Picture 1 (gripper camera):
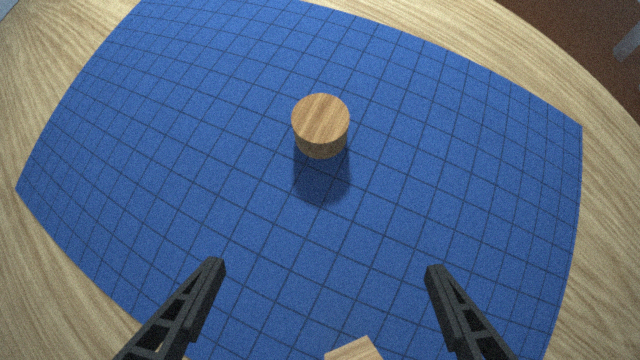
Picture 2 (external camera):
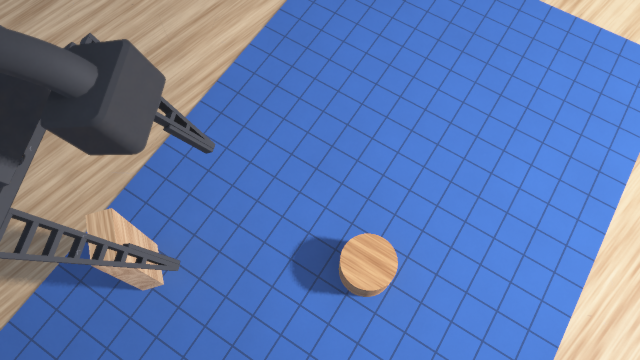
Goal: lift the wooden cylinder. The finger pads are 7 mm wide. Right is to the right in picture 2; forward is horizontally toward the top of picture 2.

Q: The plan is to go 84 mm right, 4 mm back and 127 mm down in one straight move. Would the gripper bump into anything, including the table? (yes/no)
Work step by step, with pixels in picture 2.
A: Path of the gripper's tip: (194, 204) to (337, 262)
Height above the table: 120 mm to -7 mm
After 142 mm, a finger hits the table at (334, 219).
Answer: yes
